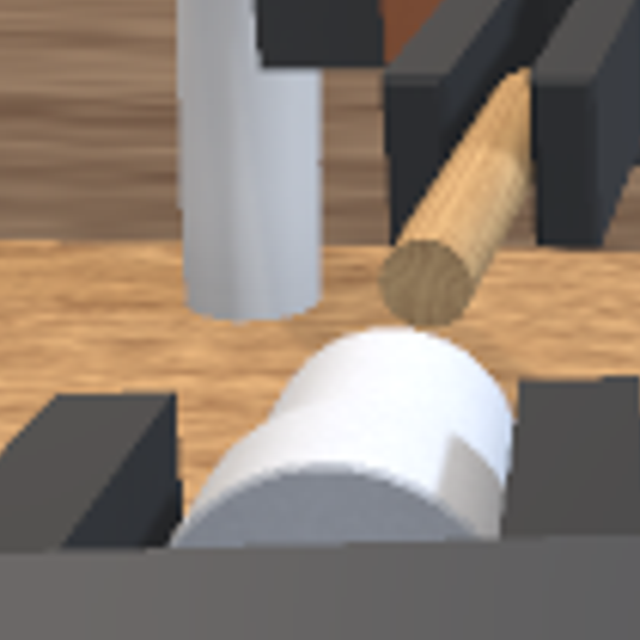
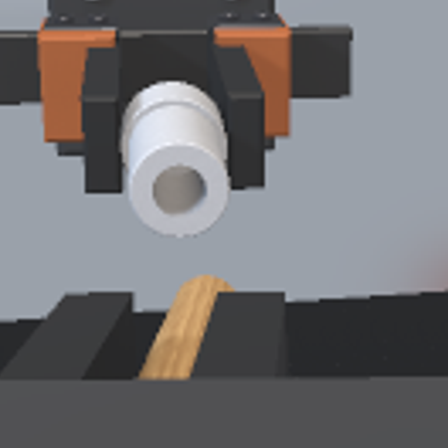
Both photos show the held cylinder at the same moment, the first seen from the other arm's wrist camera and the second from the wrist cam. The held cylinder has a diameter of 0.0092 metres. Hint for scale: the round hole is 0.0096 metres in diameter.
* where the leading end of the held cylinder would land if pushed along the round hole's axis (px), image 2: (188, 185)
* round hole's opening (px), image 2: (179, 191)
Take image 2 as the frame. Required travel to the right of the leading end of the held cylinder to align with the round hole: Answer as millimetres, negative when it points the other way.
-1.7
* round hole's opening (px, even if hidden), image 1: (393, 450)
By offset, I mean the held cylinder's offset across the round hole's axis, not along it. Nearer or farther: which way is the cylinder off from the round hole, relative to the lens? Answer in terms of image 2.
Nearer
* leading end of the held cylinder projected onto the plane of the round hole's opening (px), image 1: (370, 438)
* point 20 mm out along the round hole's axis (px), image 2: (184, 227)
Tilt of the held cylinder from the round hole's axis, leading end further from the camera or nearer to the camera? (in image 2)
further
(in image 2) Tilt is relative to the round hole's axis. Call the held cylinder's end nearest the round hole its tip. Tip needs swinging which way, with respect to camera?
Toward the camera.
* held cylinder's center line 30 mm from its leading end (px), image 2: (184, 371)
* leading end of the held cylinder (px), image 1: (425, 284)
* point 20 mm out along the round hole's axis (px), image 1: (414, 384)
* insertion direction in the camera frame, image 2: [-0.13, -0.35, 0.93]
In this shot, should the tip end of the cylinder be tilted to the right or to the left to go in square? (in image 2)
It should be tilted to the left.
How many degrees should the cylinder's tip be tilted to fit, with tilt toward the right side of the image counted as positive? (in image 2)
-7°
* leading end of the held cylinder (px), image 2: (207, 307)
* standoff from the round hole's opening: 56.8 mm
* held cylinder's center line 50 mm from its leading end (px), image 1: (512, 137)
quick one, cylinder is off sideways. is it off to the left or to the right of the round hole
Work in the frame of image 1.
to the left
